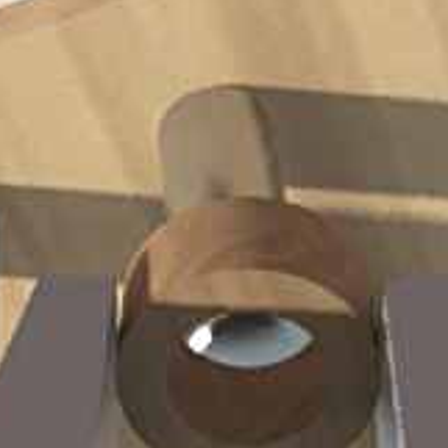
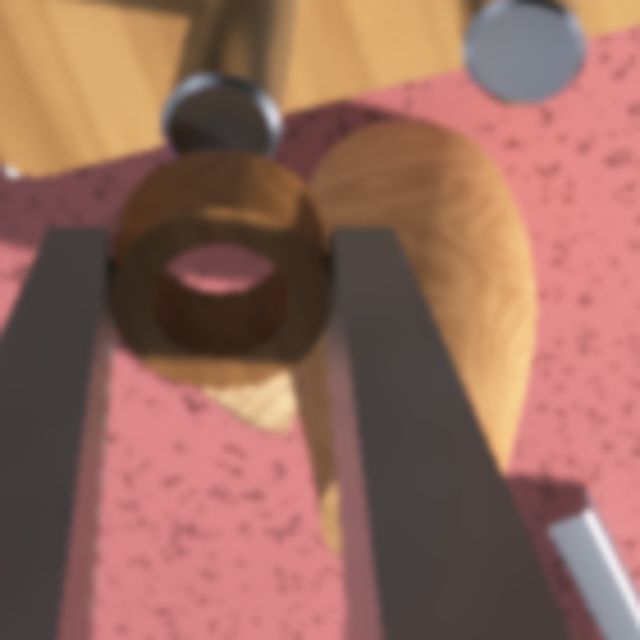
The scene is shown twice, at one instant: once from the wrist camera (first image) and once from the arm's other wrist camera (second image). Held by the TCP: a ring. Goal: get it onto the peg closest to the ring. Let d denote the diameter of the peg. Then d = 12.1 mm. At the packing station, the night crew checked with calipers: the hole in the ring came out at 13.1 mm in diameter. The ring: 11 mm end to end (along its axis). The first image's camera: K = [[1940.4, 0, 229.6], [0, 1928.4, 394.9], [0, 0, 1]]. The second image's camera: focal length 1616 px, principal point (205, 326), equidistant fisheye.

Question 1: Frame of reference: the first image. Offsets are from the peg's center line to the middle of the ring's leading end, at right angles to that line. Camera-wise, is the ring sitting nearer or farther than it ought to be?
nearer
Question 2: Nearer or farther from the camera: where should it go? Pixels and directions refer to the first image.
farther
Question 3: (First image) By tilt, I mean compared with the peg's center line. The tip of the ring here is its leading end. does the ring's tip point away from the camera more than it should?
yes
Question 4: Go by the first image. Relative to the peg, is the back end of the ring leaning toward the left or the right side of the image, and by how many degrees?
Toward the left side, 5 degrees
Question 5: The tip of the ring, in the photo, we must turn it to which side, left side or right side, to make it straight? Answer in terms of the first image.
left
